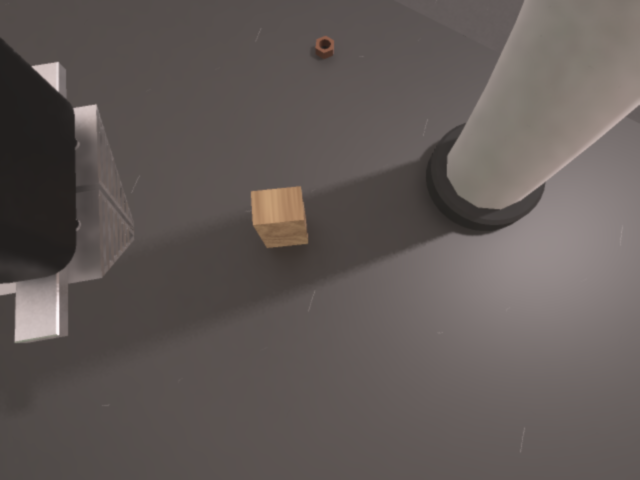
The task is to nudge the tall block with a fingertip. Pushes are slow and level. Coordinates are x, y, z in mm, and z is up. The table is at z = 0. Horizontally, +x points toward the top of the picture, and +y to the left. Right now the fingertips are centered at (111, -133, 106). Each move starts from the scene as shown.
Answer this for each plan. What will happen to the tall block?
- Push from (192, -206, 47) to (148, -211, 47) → It starts to tip over.
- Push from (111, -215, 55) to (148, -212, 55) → It starts to tip over.
